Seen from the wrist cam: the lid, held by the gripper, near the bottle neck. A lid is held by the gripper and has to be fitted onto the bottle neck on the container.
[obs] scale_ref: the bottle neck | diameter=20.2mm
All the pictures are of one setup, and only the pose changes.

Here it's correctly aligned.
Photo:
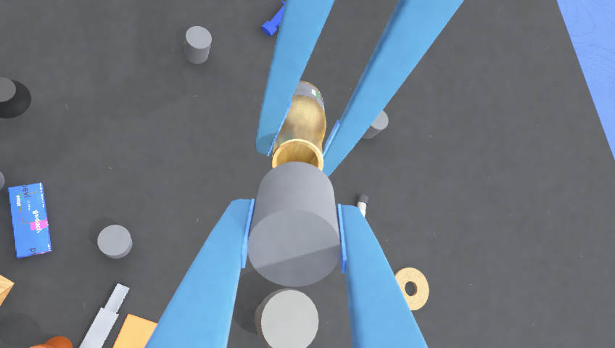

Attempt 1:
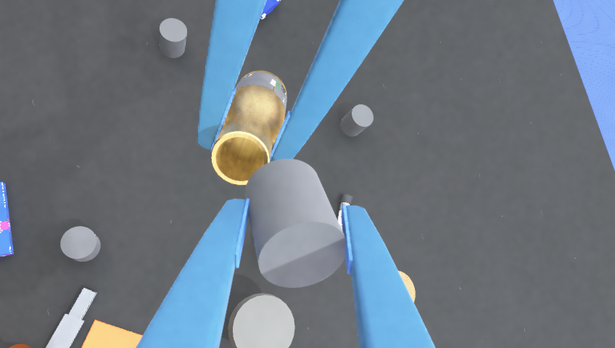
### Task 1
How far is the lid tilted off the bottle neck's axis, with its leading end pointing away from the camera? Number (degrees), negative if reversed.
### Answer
-7
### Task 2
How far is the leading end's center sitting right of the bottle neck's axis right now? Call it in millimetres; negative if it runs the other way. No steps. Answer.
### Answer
16.1
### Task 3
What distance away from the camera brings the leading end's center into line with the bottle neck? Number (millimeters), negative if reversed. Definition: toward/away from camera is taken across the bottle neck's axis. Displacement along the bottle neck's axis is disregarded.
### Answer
-3.3

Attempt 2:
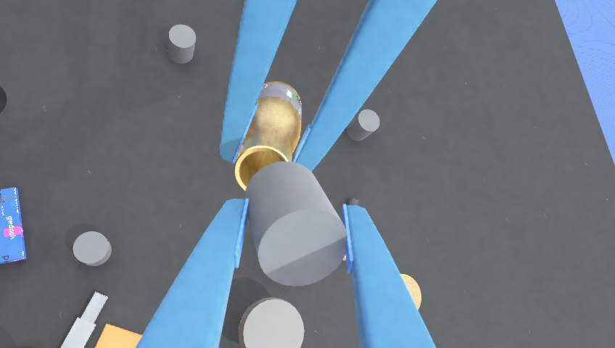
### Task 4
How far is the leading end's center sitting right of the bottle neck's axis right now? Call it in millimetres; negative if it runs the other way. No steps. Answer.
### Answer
7.7
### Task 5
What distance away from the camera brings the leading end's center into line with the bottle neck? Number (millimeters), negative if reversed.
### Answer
-1.6

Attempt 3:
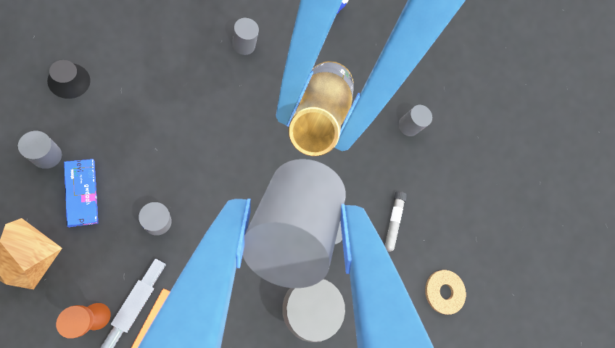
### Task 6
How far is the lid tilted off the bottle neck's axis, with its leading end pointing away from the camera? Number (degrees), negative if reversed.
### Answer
-12
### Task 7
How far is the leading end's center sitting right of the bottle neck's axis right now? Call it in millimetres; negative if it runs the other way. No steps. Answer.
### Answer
4.2
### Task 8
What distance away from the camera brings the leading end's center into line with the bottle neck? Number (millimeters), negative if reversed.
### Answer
-8.0

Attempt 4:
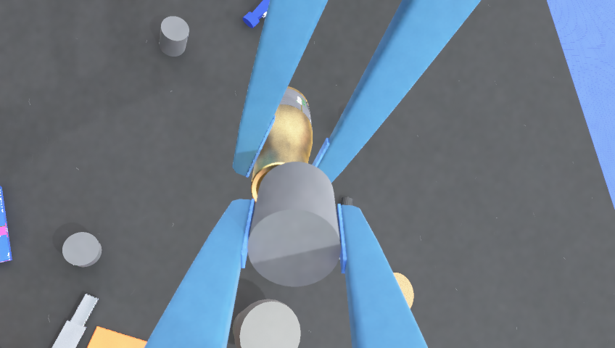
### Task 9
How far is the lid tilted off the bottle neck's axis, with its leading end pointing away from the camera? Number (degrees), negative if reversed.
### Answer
2
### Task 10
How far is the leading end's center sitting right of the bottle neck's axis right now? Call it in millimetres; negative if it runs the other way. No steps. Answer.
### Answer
5.2
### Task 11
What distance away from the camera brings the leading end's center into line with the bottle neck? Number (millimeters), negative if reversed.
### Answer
-0.6

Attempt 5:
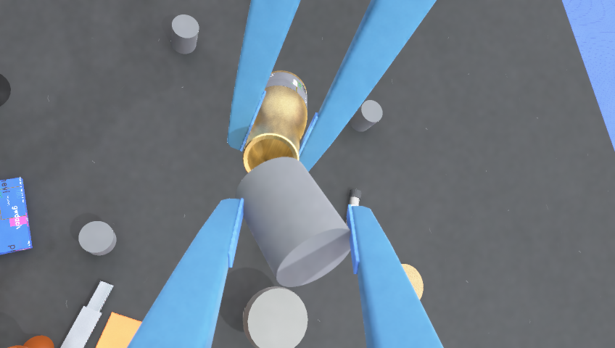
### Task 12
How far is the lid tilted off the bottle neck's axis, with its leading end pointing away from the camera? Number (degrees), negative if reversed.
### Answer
-16
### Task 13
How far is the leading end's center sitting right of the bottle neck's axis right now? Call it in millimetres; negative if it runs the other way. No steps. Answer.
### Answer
1.5
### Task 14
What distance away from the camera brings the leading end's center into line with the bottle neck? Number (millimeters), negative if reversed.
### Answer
-1.7

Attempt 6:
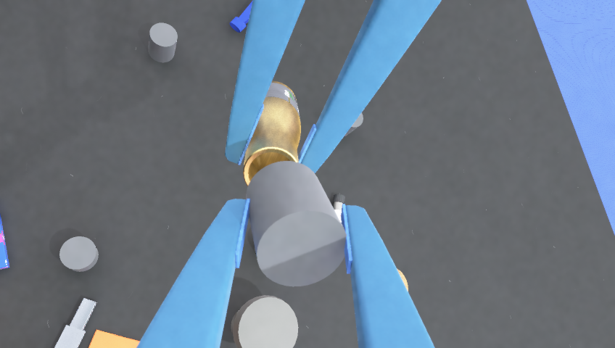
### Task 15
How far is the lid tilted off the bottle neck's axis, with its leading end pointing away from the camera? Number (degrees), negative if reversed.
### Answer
-1
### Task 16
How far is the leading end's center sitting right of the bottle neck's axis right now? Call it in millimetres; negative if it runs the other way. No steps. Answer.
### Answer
4.0
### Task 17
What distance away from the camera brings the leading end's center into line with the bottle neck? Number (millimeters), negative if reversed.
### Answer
-1.7

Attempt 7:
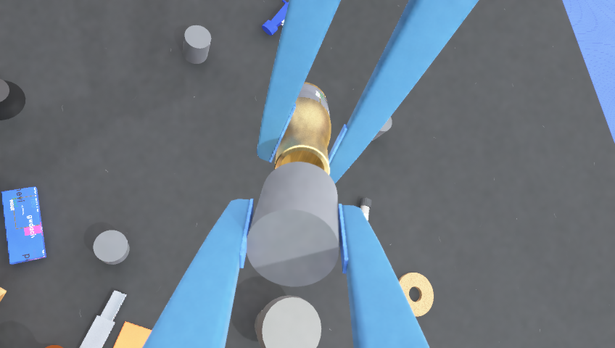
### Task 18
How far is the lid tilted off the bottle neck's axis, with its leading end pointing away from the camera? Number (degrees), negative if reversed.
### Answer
0
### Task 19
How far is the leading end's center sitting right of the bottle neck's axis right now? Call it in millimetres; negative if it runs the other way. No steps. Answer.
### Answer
-0.6
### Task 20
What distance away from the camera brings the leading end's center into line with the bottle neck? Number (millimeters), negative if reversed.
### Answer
-2.0
